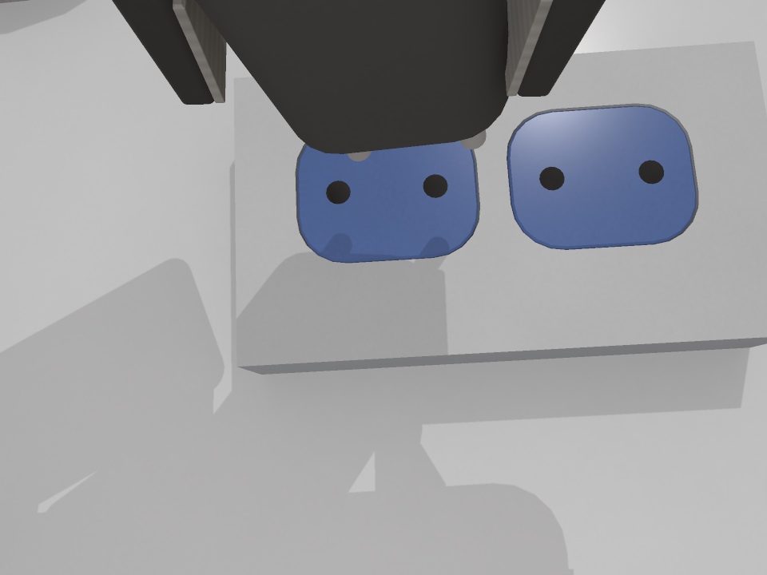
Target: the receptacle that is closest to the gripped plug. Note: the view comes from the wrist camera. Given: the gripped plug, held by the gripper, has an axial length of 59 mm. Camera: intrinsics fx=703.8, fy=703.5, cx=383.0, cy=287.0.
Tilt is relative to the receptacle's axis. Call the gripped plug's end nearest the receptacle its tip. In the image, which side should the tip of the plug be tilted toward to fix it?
Left
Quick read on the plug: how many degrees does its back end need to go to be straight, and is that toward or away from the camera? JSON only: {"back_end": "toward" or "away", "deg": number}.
{"back_end": "toward", "deg": 2}
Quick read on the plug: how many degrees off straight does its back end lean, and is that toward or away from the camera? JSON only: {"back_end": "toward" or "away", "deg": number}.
{"back_end": "away", "deg": 2}
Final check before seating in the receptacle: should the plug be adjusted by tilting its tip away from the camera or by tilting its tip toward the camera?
It should be adjusted by tilting its tip 2° away from the camera.
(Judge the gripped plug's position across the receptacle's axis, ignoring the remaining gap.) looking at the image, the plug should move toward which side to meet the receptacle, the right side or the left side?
the left side
